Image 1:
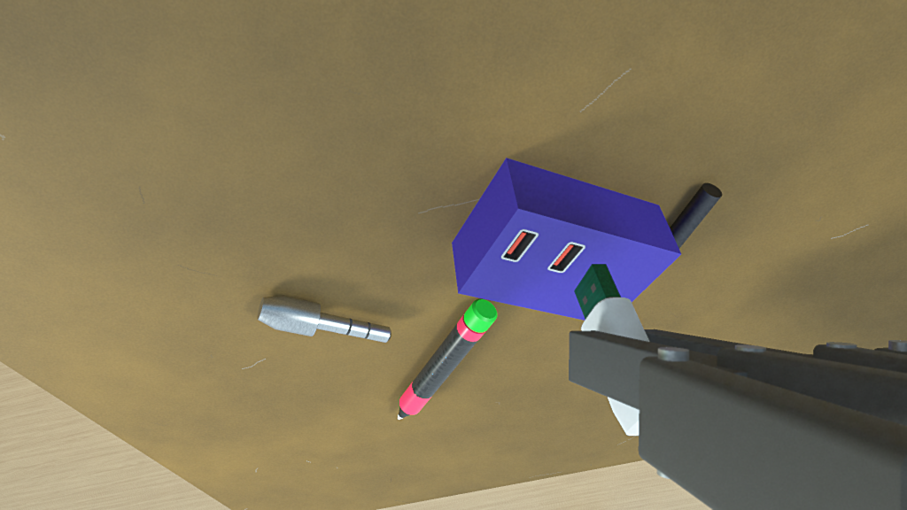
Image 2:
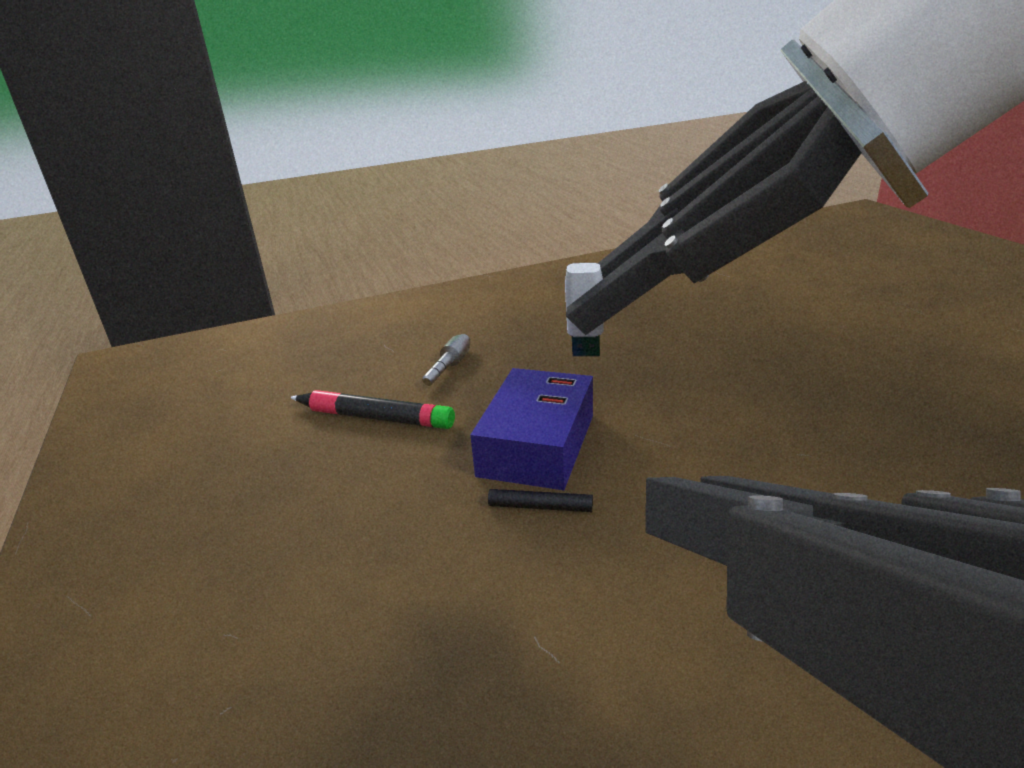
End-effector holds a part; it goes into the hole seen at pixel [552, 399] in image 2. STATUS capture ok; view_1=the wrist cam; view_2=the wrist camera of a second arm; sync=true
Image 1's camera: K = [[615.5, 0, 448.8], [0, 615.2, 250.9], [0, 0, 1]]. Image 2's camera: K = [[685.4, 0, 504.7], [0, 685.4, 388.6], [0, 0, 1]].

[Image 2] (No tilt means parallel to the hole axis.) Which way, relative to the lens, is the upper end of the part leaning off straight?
Toward the lens
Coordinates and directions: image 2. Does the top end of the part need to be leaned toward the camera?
No
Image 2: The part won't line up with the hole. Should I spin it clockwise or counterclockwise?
Spin it 9.8° clockwise.
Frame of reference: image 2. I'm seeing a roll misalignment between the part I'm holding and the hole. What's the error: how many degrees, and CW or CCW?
9.8° CCW
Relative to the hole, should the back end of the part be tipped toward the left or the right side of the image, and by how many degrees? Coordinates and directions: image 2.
Toward the right side, 1.5 degrees
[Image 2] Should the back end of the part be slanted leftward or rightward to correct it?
It should be slanted rightward.
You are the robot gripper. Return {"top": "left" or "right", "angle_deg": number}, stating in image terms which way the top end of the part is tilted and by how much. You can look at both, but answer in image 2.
{"top": "left", "angle_deg": 1.5}
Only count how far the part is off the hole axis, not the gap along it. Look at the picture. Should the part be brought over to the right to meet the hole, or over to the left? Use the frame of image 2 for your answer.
left
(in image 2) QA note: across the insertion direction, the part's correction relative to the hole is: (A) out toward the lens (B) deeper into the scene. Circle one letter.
A
